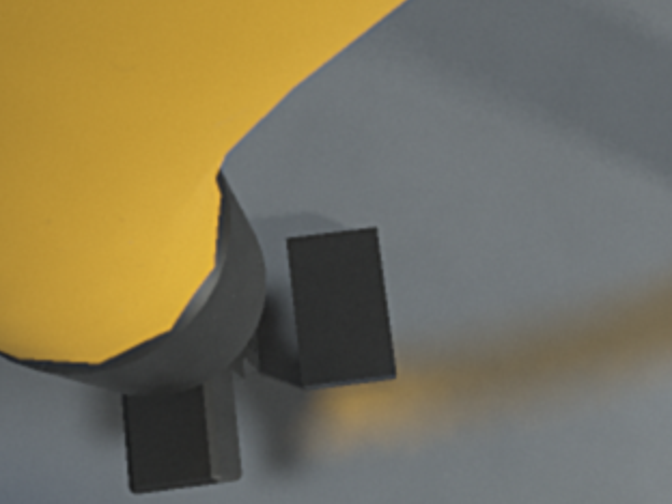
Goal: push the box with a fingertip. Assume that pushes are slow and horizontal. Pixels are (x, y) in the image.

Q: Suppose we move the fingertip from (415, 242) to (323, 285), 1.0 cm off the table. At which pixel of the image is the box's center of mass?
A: (341, 309)

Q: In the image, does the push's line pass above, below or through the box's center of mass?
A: Above it

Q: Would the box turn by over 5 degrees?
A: Yes
